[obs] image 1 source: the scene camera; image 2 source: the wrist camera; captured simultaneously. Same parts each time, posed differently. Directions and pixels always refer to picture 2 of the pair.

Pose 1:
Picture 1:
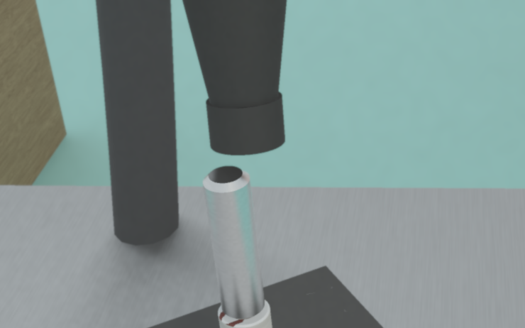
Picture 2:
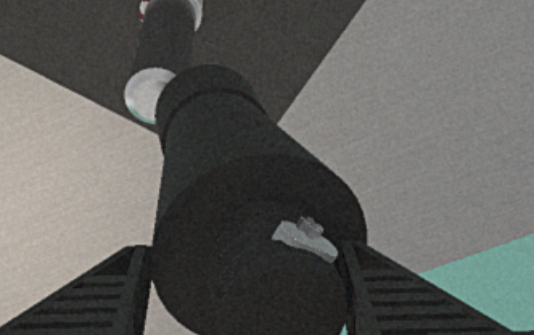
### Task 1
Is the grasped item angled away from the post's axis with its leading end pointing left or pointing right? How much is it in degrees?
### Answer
Left, 9°
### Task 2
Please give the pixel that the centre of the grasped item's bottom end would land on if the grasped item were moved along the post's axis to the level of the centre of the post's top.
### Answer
[207, 103]
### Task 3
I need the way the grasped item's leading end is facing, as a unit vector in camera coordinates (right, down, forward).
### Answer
[-0.20, -0.39, 0.90]

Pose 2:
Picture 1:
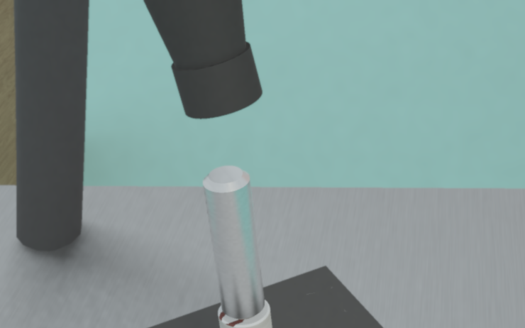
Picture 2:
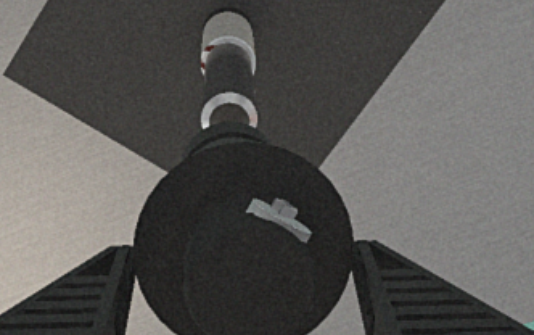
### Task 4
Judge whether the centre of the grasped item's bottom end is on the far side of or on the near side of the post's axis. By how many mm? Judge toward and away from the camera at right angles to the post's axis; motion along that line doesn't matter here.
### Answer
Far side, 2.9 mm
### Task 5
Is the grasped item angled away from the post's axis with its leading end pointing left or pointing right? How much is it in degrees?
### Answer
Left, 2°
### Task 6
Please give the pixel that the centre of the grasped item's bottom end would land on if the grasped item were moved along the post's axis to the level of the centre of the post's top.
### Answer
[229, 132]
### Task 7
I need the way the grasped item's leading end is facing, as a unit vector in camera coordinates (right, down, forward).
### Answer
[-0.07, -0.16, 0.98]

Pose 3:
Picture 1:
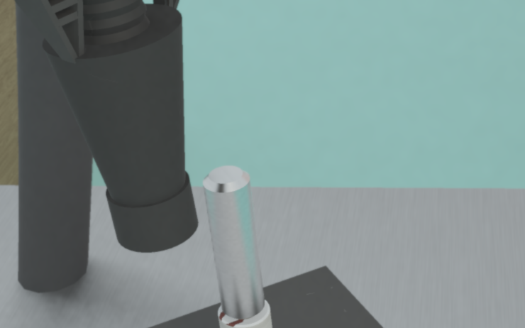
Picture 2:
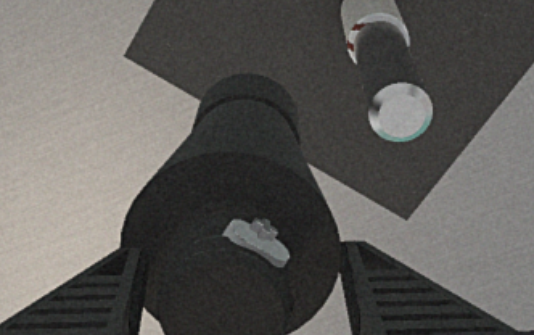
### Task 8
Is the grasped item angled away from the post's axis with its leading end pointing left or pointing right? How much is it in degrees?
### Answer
0°
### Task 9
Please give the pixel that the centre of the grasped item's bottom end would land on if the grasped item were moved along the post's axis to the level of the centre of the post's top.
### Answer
[248, 119]
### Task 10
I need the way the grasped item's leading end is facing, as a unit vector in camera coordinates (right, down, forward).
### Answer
[0.03, -0.36, 0.93]

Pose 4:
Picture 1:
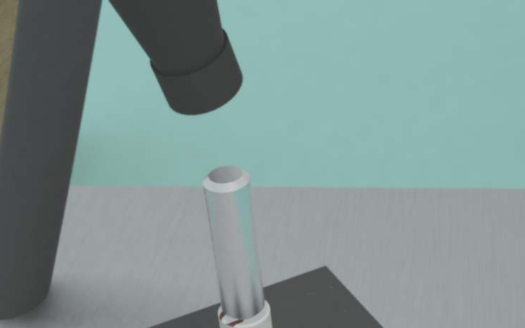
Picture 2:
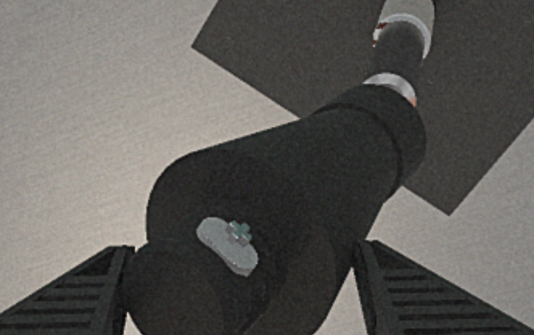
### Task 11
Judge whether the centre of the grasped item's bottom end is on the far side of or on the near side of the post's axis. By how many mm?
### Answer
Near side, 3.5 mm
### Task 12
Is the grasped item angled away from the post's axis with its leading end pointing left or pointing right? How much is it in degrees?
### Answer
Right, 17°
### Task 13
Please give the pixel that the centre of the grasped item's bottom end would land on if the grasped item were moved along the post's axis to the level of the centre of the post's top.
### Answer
[387, 90]
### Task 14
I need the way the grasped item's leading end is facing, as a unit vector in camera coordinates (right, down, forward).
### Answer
[0.49, -0.31, 0.82]

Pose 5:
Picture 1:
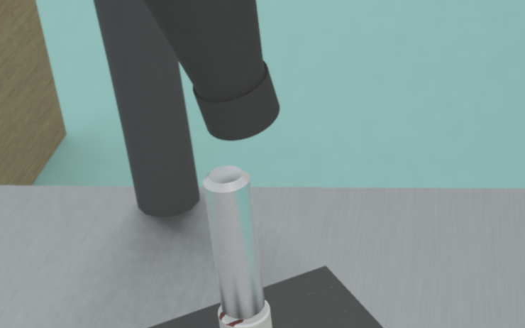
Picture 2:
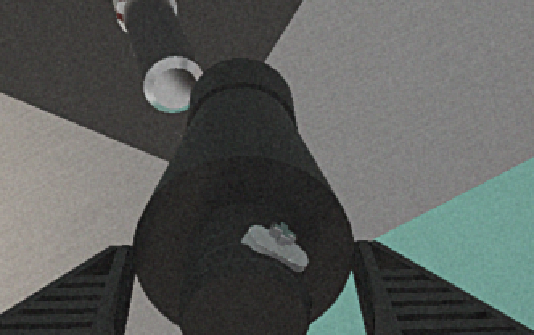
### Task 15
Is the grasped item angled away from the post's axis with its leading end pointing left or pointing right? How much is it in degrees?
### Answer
Right, 11°
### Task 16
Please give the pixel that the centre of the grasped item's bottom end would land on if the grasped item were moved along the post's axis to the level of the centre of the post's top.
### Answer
[228, 81]
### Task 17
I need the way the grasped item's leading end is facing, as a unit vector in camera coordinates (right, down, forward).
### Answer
[-0.03, -0.42, 0.91]

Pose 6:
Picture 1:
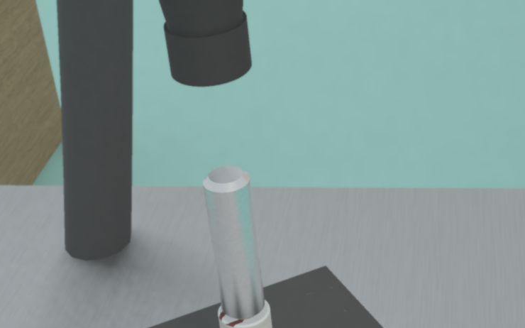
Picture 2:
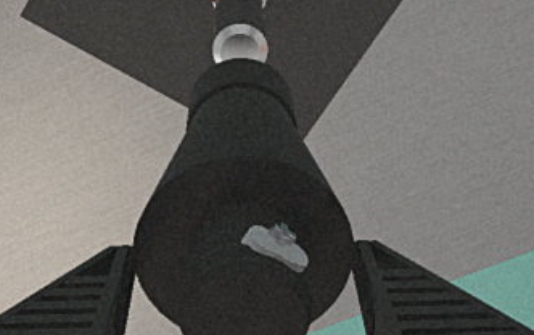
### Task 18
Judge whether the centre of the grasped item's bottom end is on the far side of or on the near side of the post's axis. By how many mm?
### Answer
0.0 mm
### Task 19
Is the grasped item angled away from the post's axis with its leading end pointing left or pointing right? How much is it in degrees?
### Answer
0°
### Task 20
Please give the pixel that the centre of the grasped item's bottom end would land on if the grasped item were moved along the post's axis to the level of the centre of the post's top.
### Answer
[240, 52]
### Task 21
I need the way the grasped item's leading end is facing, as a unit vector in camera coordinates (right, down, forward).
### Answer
[-0.03, -0.42, 0.91]
